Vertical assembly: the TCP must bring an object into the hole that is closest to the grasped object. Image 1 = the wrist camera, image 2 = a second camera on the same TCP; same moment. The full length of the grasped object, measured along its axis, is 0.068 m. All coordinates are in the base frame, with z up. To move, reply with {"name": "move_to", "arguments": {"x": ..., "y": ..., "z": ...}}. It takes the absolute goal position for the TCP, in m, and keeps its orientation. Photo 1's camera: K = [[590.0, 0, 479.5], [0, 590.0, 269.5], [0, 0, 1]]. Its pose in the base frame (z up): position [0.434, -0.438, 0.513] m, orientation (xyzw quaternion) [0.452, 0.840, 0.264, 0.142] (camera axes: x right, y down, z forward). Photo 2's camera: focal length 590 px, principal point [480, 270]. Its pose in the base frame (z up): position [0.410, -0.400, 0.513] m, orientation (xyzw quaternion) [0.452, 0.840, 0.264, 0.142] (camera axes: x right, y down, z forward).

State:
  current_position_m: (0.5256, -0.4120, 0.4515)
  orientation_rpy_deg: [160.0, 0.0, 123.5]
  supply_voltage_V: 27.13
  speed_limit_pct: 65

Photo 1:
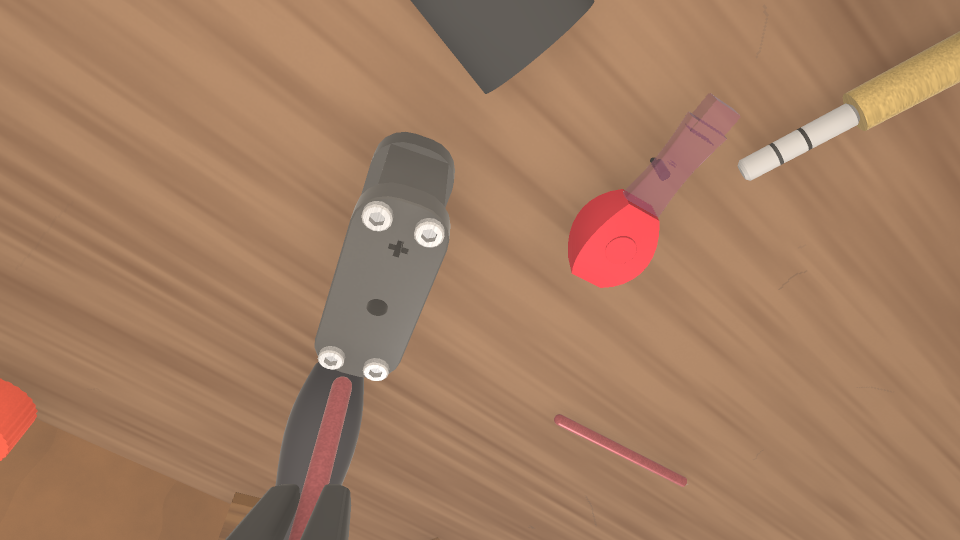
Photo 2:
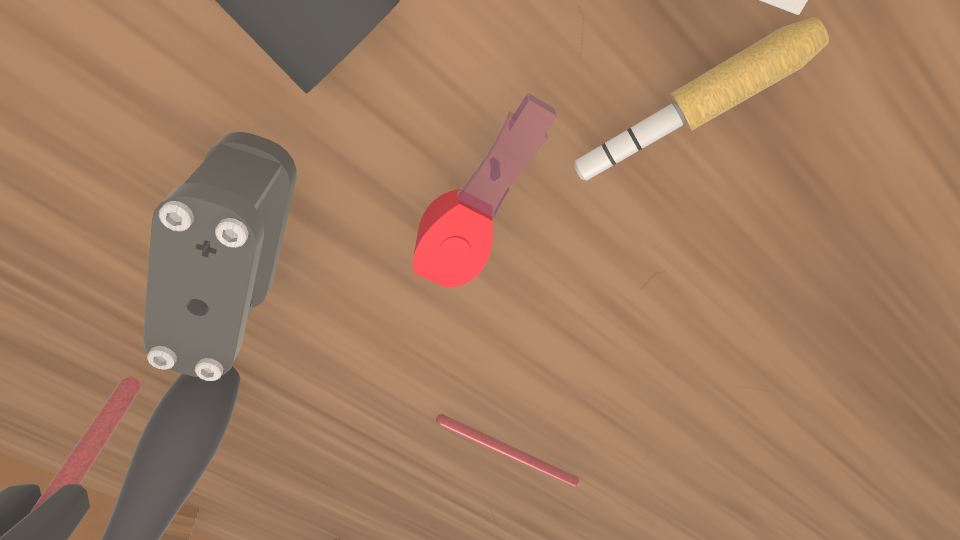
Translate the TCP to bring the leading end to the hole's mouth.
{"name": "move_to", "arguments": {"x": 0.5242, "y": -0.4088, "z": 0.4261}}
